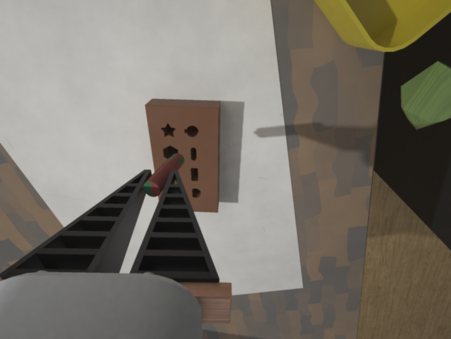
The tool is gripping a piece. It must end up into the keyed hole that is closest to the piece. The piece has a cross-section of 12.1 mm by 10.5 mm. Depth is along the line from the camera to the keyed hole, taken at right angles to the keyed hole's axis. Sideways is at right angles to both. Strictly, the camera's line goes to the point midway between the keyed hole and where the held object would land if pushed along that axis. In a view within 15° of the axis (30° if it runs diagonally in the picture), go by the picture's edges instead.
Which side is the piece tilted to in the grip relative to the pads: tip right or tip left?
Right
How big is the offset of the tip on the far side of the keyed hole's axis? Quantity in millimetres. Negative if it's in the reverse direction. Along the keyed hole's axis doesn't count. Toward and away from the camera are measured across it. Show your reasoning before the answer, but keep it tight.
Tip at (178, 159), keyed hole at (192, 131)
Gap along the axis ≈ 44.8 mm
Pushed straight in, it lands at (187, 136)
Its miss has a component of 6.8 px farther from the camera
Scale that way ≈ 0.97 px/mm
Offset = 6.8 / 0.97 = 7.0 mm
Answer: 7.0
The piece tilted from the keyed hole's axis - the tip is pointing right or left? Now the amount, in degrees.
Right, 8 degrees
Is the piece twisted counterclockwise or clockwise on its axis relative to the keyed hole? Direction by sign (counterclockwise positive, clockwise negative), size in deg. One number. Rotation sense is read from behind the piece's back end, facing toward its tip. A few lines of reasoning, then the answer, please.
Across its tip, its midline runs from (171, 159) to (184, 159)
Matched to the keyed hole, that would run from (171, 159) to (184, 159)
So it's rolled about 0°
Answer: 0
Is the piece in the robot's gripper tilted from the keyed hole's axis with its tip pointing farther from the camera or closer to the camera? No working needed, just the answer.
Farther
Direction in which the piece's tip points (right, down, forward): [0.11, -0.35, 0.93]
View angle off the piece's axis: 25 degrees
